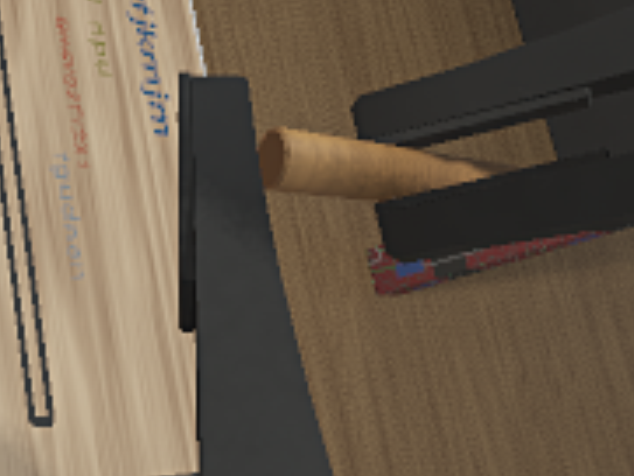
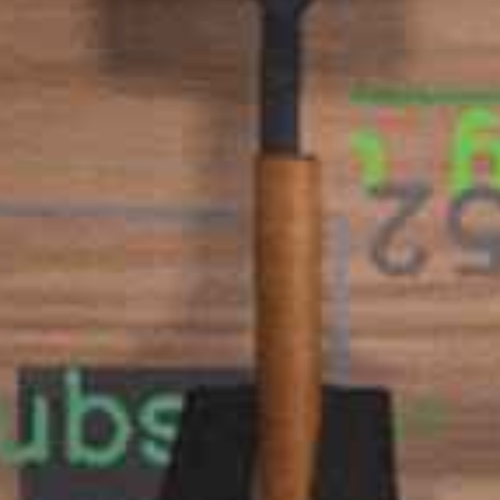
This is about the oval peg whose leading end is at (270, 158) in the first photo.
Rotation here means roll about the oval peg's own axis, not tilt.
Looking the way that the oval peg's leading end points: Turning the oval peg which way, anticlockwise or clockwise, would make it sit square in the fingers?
Clockwise
